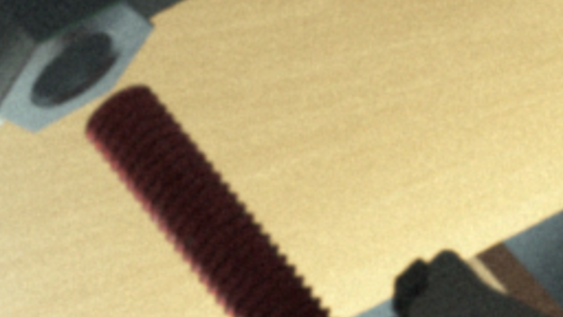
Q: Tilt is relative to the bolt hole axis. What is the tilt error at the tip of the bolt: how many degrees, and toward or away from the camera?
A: 2° away from the camera
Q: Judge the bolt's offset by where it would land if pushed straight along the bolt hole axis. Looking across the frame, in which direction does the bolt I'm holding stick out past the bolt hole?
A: To the right.
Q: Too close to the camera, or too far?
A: Too far.
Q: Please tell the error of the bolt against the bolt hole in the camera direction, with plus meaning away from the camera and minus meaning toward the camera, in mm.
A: +4.8 mm
